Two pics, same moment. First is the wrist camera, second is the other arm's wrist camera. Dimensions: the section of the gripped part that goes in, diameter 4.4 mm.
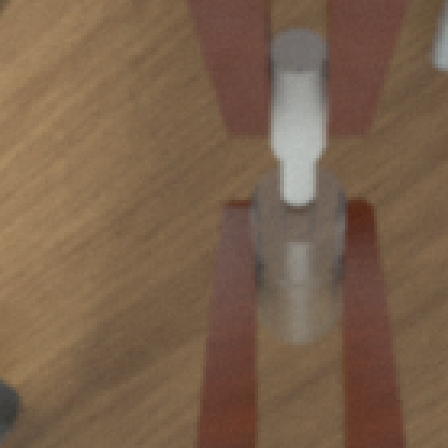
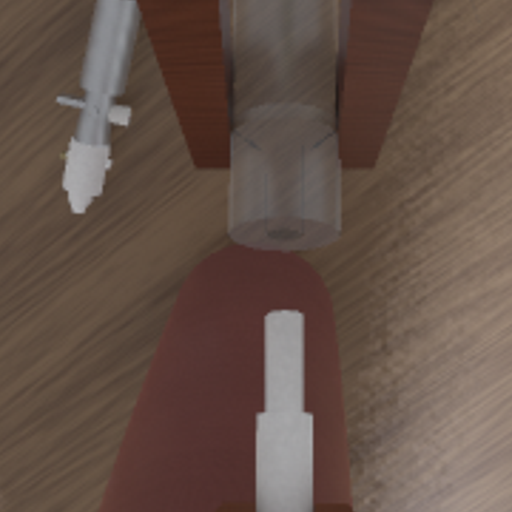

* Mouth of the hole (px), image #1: [298, 201]
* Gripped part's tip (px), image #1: [298, 191]
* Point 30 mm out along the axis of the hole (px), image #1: [298, 84]
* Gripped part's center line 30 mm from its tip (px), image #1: [298, 63]
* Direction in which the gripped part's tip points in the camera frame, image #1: [0.00, 0.38, 0.93]
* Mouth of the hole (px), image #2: [284, 235]
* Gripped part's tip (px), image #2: [285, 314]
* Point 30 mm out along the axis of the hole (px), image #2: [284, 471]
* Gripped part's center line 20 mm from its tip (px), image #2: [284, 481]
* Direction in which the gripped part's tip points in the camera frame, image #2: [0.00, -0.98, 0.21]
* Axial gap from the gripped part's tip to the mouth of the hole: 11.7 mm
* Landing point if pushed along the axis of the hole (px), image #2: [285, 221]
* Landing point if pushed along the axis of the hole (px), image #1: [298, 232]

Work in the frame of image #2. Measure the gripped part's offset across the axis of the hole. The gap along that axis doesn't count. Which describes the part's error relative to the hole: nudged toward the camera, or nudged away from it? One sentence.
It's nudged toward the camera.

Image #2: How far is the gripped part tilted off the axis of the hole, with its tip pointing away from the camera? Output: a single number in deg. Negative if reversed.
0

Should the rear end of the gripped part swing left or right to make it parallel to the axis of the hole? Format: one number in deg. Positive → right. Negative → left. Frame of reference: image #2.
0

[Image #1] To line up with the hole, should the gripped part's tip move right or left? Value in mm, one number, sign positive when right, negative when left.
0.0
